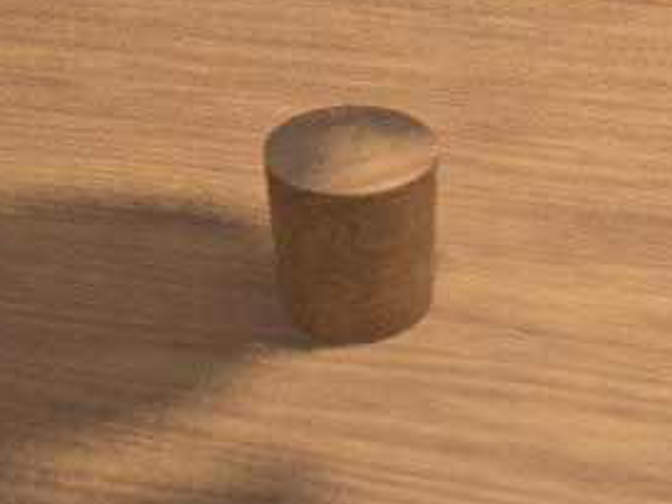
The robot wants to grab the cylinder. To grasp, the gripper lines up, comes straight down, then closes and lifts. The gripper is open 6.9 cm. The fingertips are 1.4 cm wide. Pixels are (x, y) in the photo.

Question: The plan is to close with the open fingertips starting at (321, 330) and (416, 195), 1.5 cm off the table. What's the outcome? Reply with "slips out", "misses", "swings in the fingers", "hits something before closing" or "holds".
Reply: holds
